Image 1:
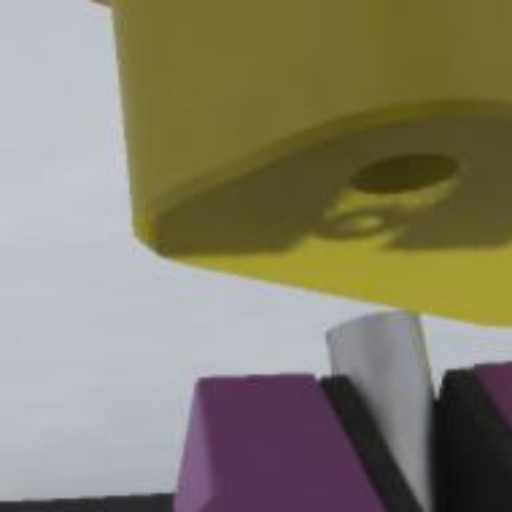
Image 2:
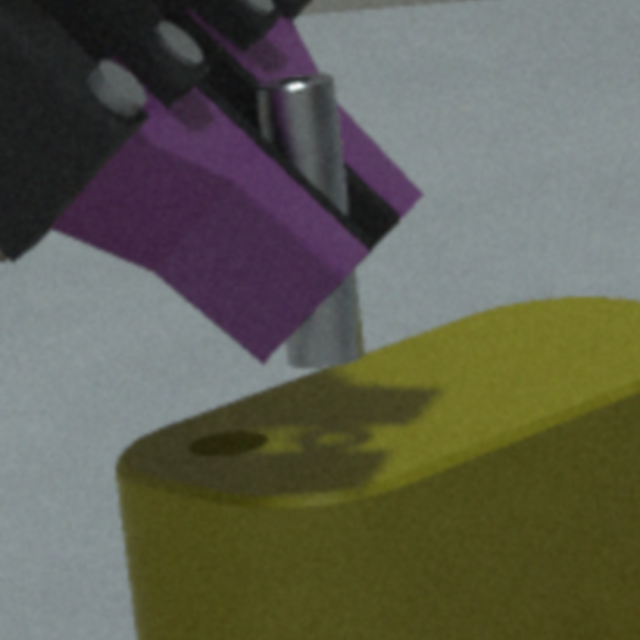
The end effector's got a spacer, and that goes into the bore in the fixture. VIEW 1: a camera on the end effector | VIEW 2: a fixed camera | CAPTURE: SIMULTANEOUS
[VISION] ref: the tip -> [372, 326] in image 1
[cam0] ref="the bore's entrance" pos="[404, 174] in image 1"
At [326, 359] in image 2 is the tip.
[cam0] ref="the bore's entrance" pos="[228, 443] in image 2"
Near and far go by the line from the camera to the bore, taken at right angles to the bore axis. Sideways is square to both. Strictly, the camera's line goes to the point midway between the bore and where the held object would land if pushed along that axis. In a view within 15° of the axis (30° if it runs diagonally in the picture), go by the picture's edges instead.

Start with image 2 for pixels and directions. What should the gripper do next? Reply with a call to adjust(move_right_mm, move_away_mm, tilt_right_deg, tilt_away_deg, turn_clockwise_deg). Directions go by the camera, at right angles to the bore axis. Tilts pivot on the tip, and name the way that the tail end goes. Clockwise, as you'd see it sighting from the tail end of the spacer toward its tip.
adjust(-9.2, 2.3, 1, -3, 0)
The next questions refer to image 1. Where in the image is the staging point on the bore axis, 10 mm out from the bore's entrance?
[427, 328]
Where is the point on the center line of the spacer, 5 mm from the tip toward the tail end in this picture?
[385, 397]
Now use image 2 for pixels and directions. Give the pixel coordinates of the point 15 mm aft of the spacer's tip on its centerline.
[306, 184]
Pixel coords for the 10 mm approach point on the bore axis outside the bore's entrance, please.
[215, 332]
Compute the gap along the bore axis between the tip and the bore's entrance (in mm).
7
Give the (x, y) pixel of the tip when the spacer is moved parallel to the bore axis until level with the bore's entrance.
[334, 439]
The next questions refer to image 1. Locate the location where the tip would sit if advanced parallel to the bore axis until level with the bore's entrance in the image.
[359, 225]
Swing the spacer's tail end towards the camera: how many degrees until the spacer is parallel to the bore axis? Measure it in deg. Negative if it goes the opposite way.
0
